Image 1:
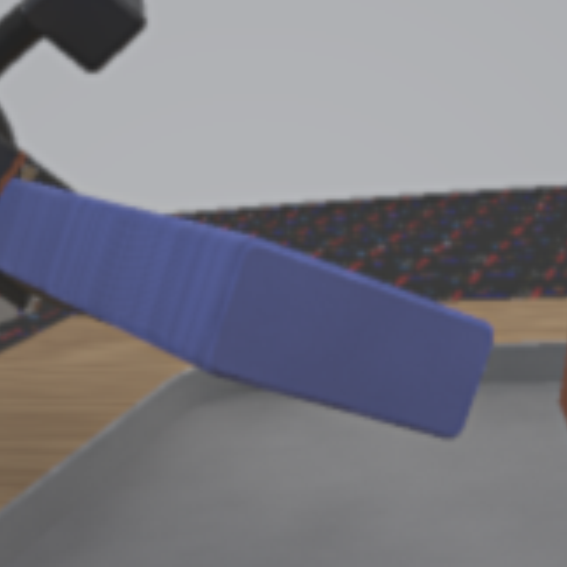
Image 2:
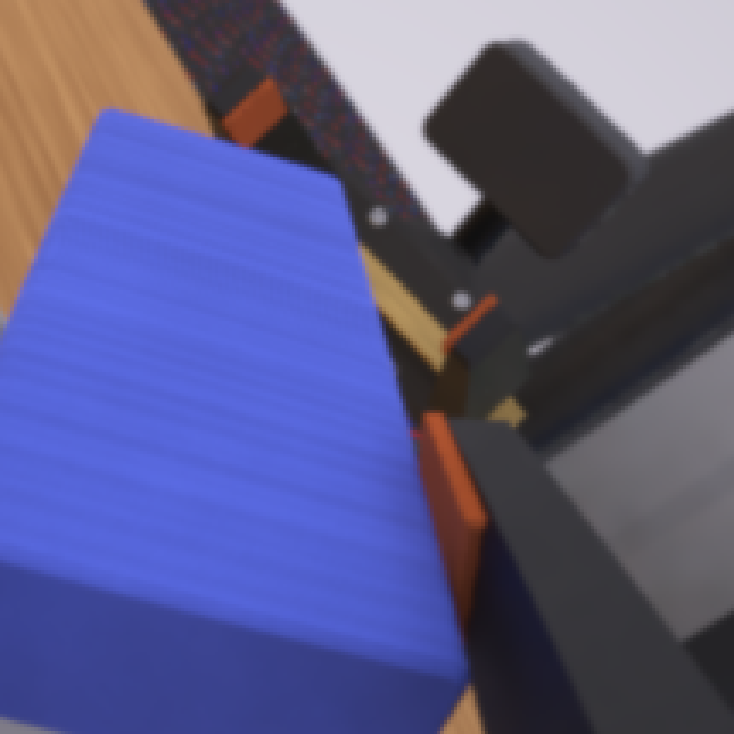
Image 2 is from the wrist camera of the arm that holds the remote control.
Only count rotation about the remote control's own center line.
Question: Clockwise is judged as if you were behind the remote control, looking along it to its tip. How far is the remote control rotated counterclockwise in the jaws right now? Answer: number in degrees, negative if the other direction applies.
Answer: -17
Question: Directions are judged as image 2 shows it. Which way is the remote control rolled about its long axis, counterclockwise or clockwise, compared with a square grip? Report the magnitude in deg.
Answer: 17° clockwise
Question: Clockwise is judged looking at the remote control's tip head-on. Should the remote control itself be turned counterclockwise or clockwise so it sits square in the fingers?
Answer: Clockwise
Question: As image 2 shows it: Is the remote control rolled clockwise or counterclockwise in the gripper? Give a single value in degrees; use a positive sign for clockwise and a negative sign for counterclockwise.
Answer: 17
